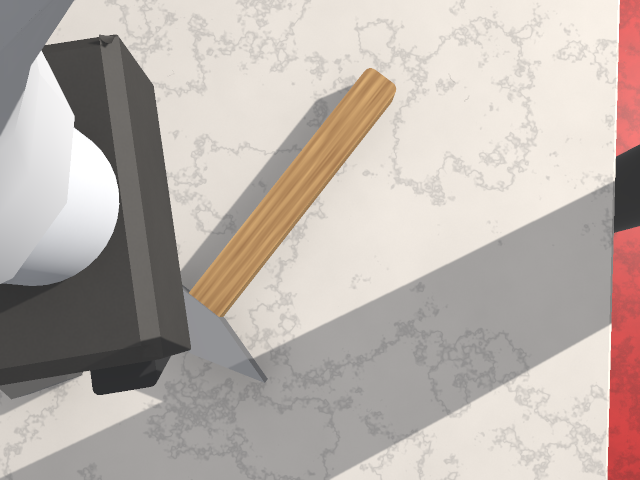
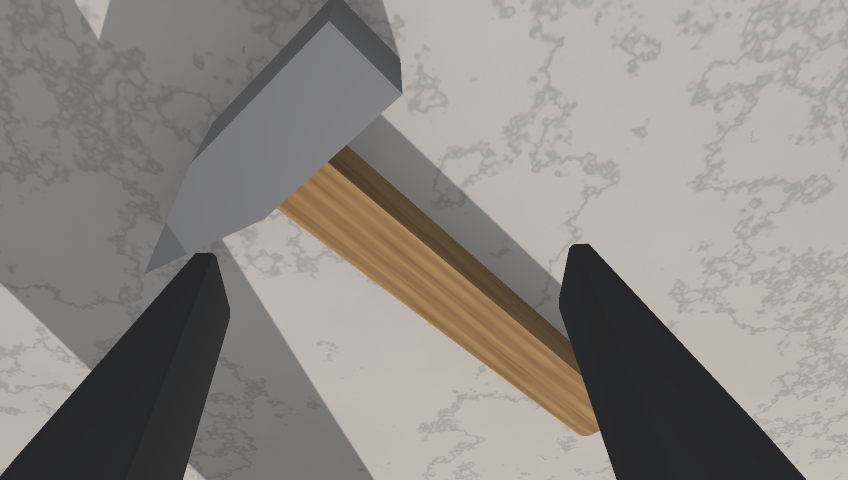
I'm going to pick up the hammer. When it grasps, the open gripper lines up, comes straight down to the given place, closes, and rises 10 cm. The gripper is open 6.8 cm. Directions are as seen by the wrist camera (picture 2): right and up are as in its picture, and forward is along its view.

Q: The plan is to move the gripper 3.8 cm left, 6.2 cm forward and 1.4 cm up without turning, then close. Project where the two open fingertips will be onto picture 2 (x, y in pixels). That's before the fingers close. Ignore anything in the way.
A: [167, 222] and [392, 217]

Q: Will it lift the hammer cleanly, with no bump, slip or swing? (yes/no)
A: no

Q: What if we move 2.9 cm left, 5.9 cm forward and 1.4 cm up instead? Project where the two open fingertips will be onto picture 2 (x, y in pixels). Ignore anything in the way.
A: [193, 220] and [421, 215]

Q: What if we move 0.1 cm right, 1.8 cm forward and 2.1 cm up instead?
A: [254, 183] and [549, 178]

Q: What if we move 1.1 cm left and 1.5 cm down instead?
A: [165, 357] and [508, 346]

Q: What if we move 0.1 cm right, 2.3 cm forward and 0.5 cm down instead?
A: [262, 297] and [547, 289]

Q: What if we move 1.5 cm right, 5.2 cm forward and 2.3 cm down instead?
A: [337, 351] and [570, 343]

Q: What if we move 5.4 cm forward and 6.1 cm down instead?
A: [287, 479] and [520, 469]
